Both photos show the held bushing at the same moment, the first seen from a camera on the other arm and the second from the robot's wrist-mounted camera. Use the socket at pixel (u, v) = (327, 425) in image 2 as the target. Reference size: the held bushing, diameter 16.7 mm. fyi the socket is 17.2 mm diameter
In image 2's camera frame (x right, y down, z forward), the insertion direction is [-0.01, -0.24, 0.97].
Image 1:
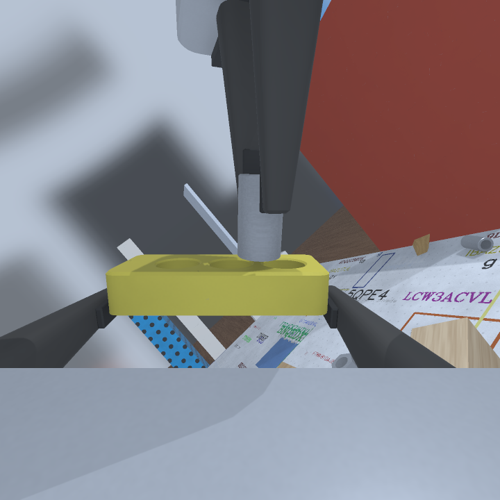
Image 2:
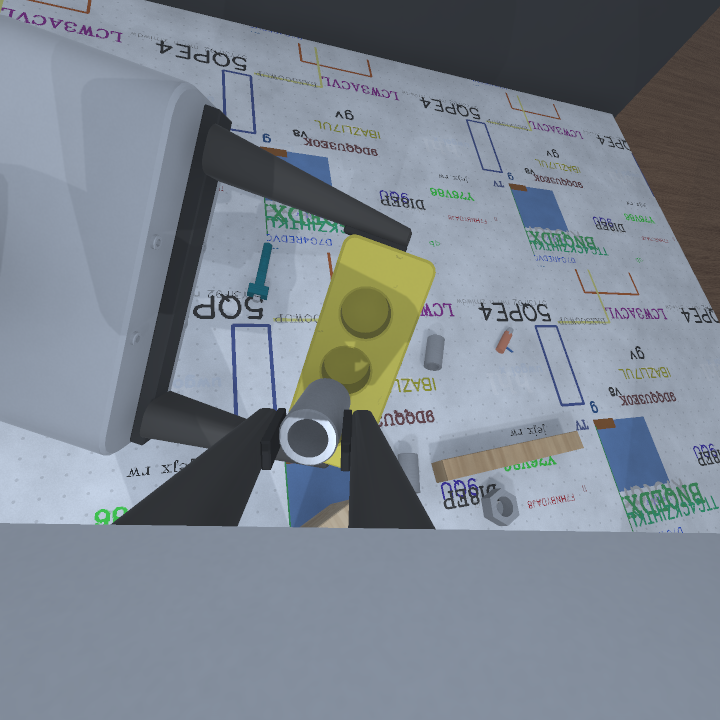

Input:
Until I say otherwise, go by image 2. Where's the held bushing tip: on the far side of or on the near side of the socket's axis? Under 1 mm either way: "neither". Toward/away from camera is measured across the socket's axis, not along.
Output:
near side

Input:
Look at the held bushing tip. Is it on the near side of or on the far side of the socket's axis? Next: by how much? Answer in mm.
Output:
near side, 10.4 mm

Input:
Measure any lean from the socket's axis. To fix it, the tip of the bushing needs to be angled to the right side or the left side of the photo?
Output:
It needs to be angled to the left side.

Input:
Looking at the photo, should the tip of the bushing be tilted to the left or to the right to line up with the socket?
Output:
To the left.
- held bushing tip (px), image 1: x=258, y=254
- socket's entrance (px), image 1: x=283, y=262
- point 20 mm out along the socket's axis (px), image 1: x=284, y=213
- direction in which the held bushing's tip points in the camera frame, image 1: [-0.02, 0.96, 0.27]
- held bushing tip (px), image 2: x=326, y=401
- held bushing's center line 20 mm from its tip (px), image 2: x=315, y=423
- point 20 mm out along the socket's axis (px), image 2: x=322, y=450
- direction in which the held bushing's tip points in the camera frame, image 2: [0.09, -0.23, 0.97]
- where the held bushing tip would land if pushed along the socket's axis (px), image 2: x=327, y=397
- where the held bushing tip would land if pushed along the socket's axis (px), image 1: x=258, y=264
